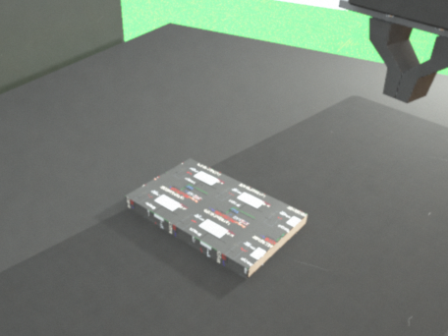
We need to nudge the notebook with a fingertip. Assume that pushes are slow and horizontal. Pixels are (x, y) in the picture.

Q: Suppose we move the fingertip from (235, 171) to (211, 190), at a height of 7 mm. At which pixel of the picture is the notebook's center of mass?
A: (214, 210)

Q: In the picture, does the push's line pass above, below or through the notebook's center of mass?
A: Above it

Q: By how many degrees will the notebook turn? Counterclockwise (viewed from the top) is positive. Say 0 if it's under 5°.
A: 11
